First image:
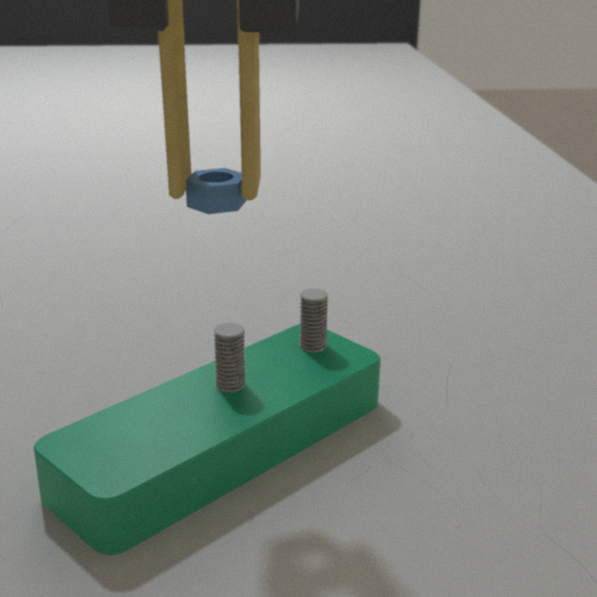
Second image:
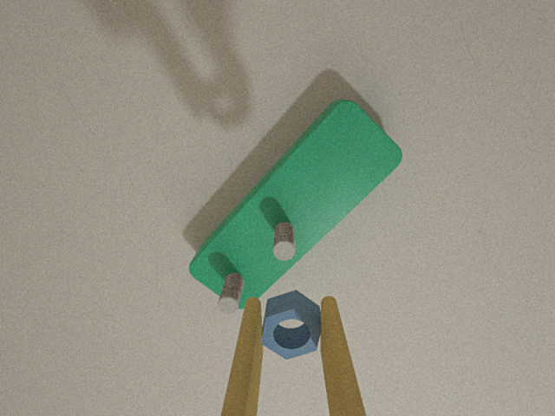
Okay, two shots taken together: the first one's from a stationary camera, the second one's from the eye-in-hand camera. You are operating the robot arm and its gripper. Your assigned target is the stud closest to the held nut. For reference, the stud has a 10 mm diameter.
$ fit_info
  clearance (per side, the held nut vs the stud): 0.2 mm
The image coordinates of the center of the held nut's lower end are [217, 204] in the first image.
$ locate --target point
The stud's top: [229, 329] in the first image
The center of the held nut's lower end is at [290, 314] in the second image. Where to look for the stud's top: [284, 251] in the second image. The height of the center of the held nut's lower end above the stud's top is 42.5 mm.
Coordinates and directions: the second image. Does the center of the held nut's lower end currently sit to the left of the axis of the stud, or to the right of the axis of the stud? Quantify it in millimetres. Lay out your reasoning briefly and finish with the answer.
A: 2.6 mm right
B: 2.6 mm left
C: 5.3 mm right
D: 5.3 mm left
Leading end at [290, 314], stud at [284, 251]
Gap along the axis ≈ 42.5 mm
Pushed straight on, it lands at [290, 248]
Its miss has a component of 5.9 px to the right
Scale that way ≈ 2.31 px/mm
Offset = 5.9 / 2.31 = 2.6 mm
=> A
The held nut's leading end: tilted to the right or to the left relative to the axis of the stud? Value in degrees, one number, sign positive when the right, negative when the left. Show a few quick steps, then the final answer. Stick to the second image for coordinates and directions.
Leading end at [290, 314]
10 mm back along its center line: [291, 338]
If it were straight, that would be at [291, 338]
The difference has a component of 0.6 px to the right
At about 3.62 px/mm, that's 0.6 / 3.62 = 0.2 mm
Its tail end leans asin(0.2 / 10) = 1° that way, so its leading end points to the left
=> -1
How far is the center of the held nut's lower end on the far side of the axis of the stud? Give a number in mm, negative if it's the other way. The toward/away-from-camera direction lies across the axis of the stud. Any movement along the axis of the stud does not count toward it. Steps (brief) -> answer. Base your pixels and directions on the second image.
The second image: leading end at [290, 314], stud at [284, 251]
The first image: leading end at [217, 204], stud at [229, 329]
Let g be the gap along the axis, d the offset away from the second image's camera, and s the offset to the right in the second image
s ≈ 2.6 mm
In the second image it looks 19.1 mm out along the axis: 0.48 g + 0.88 d - 0.02 s = 19.1
In the first image it looks 37.4 mm out along the axis: 0.89 g + 0.46 d + 0.06 s = 37.4
Solving: g = 42.6 mm, d = -1.5 mm
=> -1.5
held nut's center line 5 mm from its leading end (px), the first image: [216, 188]
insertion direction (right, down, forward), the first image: [-0.01, 0.90, 0.43]
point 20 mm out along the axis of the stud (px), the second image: [283, 276]
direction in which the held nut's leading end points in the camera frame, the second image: [-0.01, -0.33, 0.94]
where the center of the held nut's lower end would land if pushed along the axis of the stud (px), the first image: [220, 330]
